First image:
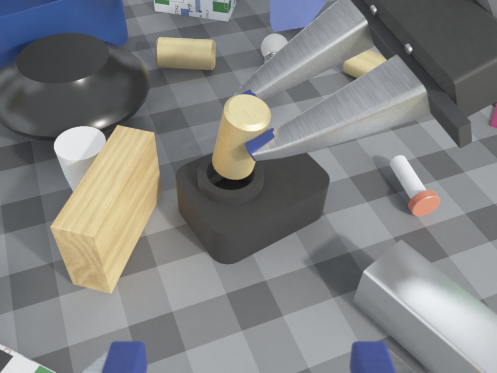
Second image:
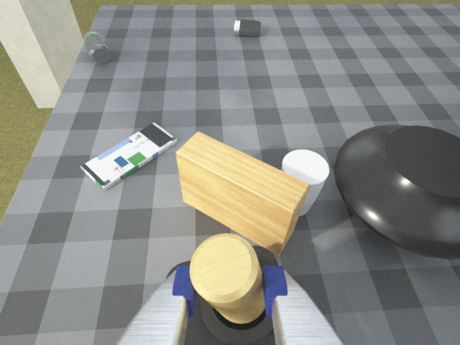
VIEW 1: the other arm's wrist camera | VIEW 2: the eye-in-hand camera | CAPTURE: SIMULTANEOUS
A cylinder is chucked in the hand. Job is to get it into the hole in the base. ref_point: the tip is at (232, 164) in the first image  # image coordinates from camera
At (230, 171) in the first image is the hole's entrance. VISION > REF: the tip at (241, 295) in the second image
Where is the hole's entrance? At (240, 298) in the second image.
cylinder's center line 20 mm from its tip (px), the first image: (238, 141)
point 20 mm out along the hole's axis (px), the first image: (231, 145)
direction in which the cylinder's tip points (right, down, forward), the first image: [-0.19, 0.54, 0.82]
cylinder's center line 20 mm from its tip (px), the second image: (234, 284)
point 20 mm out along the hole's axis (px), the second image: (243, 281)
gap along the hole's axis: 5.7 mm
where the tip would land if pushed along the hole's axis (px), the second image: (241, 299)
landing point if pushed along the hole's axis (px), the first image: (232, 171)
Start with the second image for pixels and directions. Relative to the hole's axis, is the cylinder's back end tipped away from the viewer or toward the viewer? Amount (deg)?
8.0 degrees toward
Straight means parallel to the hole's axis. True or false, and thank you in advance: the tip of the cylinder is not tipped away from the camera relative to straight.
False
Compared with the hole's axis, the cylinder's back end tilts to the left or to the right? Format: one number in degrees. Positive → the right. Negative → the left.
-10.0
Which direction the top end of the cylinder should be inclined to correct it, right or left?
It should be inclined to the right.
